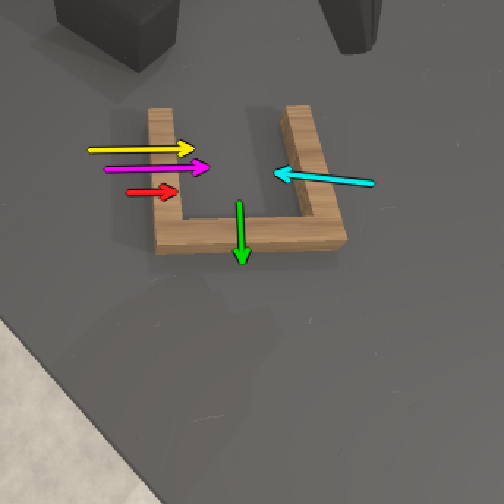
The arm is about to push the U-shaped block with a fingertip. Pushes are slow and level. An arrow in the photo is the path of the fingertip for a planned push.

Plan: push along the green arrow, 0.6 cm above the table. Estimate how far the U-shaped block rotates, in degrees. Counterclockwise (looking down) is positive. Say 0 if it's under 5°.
0

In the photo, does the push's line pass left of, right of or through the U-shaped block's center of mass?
Through it

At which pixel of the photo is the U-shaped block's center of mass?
(239, 190)

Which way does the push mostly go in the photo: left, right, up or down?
down

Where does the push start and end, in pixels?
From (239, 202) to (242, 261)
